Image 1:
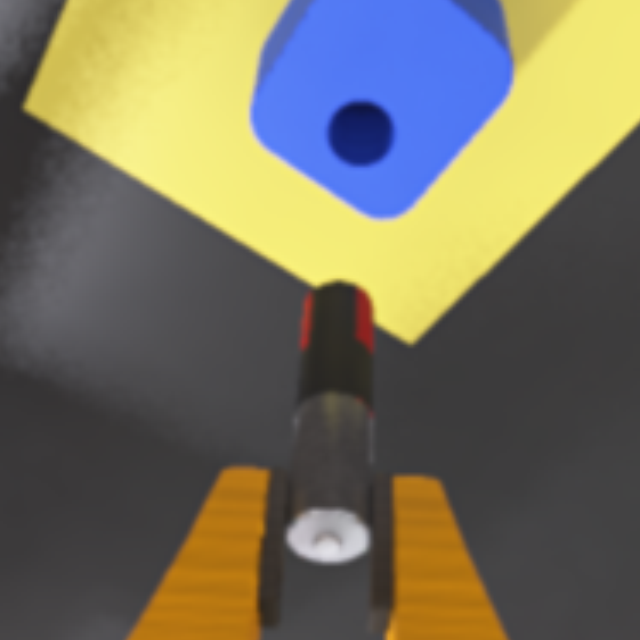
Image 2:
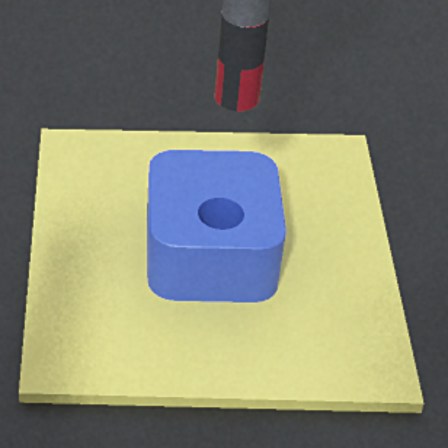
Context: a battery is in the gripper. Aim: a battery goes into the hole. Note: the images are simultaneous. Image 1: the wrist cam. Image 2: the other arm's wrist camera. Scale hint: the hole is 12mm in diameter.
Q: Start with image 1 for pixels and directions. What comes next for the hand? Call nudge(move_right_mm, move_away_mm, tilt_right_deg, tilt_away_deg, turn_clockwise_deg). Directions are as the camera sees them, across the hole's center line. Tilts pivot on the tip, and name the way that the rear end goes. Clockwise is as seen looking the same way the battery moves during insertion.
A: nudge(2.3, -4.3, 0, 0, 0)
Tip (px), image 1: (339, 307)
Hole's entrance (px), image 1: (360, 134)
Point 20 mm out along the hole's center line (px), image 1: (358, 199)
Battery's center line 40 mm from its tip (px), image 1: (329, 513)
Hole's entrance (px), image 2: (220, 213)
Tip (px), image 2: (236, 98)
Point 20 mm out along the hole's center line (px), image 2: (226, 154)
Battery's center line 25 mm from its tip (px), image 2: (246, 9)
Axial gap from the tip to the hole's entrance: 41.7 mm
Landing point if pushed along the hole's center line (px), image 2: (223, 226)
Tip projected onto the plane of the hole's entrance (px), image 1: (346, 157)
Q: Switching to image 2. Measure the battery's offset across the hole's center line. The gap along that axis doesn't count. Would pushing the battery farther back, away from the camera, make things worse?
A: No
